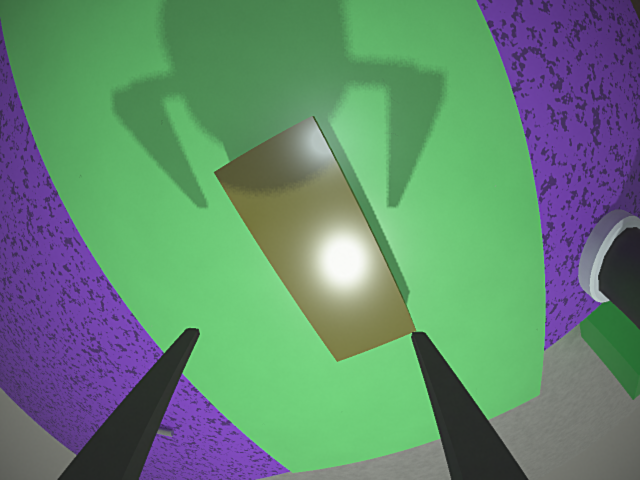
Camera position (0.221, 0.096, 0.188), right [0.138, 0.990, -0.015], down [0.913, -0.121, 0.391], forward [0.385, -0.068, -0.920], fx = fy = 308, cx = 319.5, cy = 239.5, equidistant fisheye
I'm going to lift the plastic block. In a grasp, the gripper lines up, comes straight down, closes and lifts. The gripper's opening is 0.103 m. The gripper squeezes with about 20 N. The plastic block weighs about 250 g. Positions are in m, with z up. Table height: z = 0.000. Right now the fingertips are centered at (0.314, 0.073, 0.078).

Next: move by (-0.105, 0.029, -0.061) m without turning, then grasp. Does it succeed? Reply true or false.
false

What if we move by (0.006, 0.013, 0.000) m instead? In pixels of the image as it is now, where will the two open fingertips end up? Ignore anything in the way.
(227, 339) and (436, 339)

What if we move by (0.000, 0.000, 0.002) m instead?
(198, 333) and (412, 336)
